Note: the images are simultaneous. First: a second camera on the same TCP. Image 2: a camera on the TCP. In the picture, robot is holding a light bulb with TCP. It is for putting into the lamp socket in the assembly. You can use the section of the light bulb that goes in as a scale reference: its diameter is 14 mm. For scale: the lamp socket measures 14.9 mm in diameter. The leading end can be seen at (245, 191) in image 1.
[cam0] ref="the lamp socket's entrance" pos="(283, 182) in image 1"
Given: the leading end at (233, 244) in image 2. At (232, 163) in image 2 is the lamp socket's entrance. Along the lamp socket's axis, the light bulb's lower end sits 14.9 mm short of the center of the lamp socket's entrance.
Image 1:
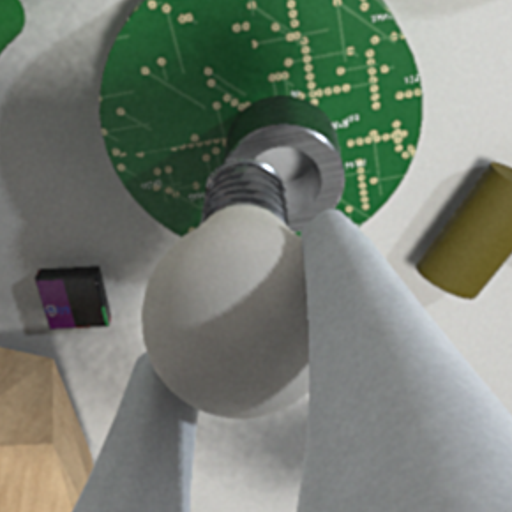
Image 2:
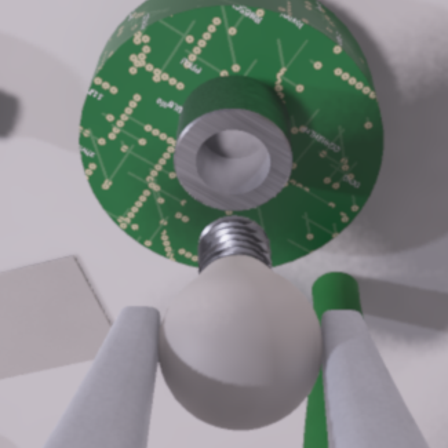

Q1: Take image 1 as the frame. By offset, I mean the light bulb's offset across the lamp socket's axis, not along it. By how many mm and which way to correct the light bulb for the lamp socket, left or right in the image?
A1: 6.7 mm right
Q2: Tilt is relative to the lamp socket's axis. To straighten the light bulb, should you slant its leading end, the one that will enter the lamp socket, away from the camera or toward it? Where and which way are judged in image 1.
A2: away
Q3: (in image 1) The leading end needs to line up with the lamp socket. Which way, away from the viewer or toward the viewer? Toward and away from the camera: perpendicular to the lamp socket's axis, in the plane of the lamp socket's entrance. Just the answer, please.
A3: away
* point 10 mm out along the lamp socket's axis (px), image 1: (284, 208)
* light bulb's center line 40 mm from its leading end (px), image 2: (242, 388)
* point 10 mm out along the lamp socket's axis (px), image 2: (231, 190)
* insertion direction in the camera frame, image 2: [0.02, -0.63, 0.78]
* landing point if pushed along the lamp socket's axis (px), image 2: (235, 201)
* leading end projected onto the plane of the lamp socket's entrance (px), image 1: (247, 153)
